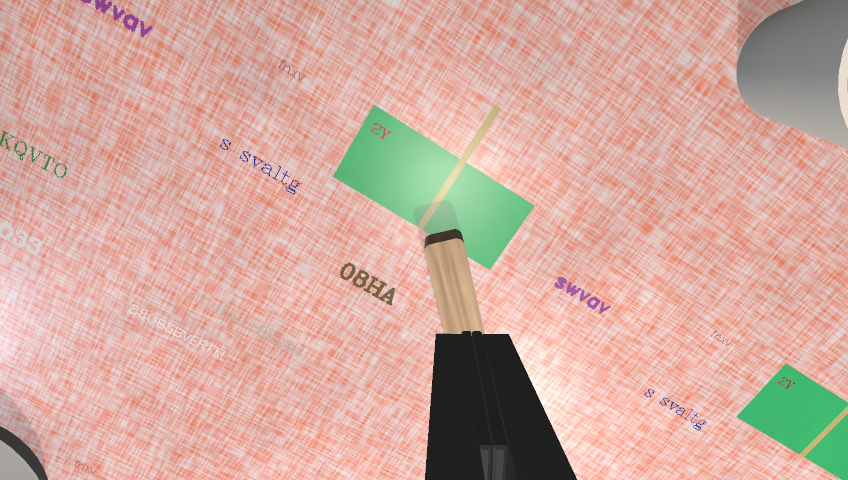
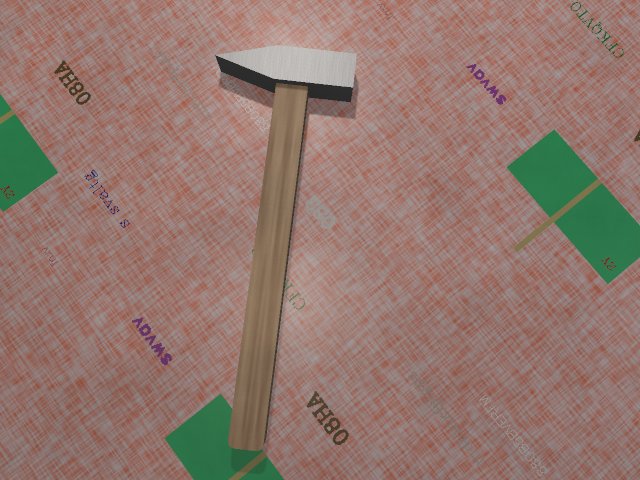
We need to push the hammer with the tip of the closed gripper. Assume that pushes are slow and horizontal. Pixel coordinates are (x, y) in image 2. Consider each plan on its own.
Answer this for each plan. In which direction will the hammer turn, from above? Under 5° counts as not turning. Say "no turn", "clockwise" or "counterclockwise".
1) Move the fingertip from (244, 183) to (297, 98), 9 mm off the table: counterclockwise
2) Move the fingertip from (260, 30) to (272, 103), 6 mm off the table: counterclockwise
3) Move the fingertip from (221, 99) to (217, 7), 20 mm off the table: clockwise
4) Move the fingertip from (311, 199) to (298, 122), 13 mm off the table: clockwise
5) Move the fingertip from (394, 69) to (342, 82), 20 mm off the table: no turn
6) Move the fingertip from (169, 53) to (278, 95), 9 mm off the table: no turn
